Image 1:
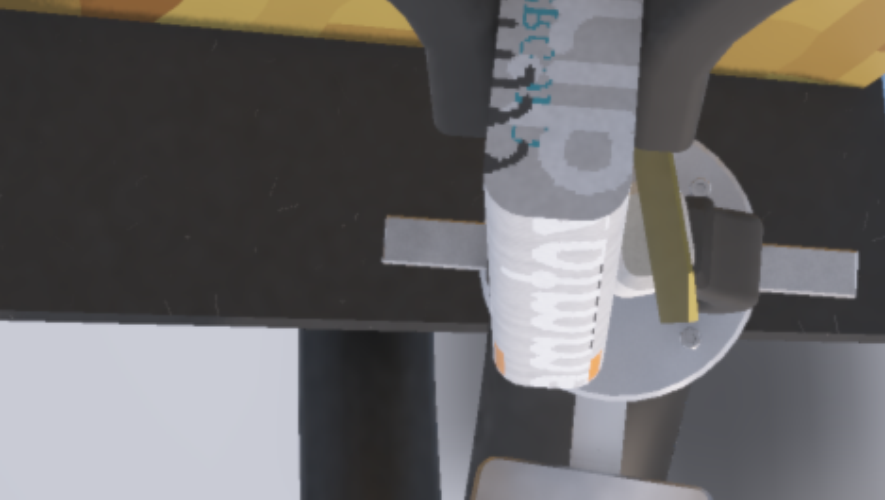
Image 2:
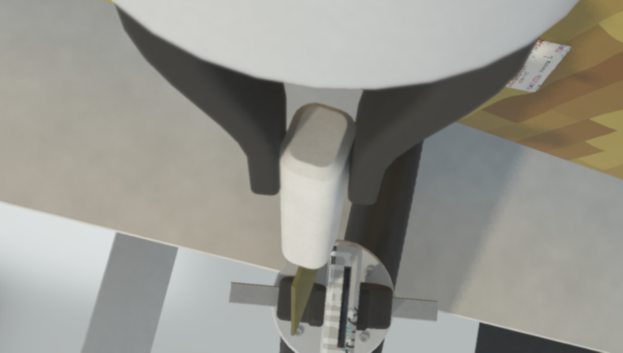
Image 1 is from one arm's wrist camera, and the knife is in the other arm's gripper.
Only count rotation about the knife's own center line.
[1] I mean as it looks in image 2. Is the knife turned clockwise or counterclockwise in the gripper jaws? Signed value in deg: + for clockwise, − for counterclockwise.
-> 14
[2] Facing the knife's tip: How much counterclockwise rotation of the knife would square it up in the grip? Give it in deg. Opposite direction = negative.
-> -14
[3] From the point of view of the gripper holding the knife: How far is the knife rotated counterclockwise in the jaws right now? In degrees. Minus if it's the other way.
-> -14
